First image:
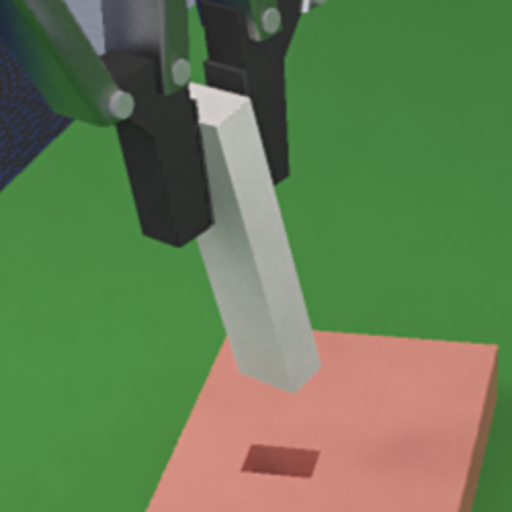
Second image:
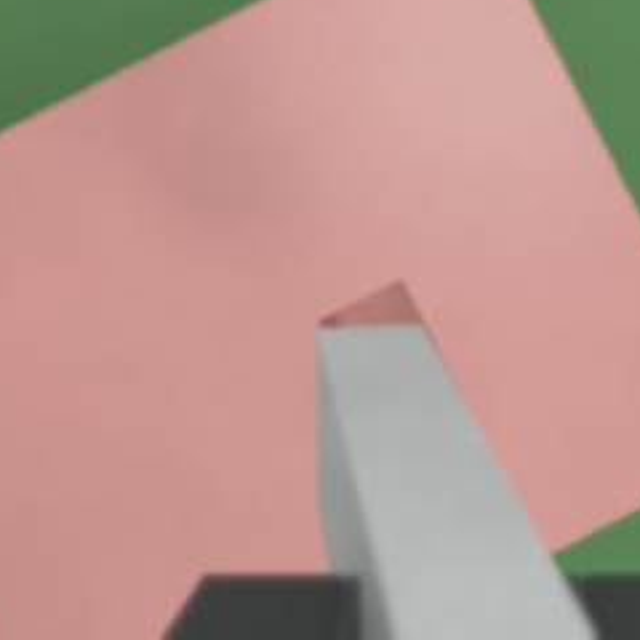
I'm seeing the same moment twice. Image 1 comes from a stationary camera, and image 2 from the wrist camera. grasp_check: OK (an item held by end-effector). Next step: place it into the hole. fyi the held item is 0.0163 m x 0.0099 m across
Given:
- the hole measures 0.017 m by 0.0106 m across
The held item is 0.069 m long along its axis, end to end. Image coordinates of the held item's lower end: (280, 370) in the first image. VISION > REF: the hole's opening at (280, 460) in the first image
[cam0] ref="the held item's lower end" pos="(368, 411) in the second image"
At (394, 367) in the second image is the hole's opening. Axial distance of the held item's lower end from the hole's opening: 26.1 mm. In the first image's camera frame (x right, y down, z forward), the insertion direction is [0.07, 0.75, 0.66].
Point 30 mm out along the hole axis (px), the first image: (272, 355)
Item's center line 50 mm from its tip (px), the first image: (225, 185)
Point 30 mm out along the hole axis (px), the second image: (372, 437)
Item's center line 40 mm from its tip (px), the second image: (425, 585)
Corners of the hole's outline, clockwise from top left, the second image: (317, 321), (402, 277), (470, 414), (385, 457)
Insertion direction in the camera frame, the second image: [0.02, 0.03, 1.00]
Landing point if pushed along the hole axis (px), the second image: (387, 355)
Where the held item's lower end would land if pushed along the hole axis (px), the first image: (287, 461)
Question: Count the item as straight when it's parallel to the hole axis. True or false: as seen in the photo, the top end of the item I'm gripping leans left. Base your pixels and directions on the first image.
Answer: True
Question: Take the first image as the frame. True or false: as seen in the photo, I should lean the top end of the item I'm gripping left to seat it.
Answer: False
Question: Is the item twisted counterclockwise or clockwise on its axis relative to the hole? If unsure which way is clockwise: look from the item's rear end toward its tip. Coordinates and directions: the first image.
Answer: Clockwise
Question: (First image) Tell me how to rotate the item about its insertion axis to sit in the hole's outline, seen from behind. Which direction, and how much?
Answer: Counterclockwise, 27 degrees
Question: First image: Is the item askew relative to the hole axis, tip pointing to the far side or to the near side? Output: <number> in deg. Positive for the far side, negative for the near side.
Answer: +5
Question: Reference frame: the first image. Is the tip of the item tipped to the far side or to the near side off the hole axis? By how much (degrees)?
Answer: Far side, 5°
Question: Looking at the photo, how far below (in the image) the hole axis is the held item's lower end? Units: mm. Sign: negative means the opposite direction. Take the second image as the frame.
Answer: -1.4
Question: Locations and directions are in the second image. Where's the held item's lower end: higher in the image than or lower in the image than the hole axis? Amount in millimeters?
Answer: Higher, 1.4 mm
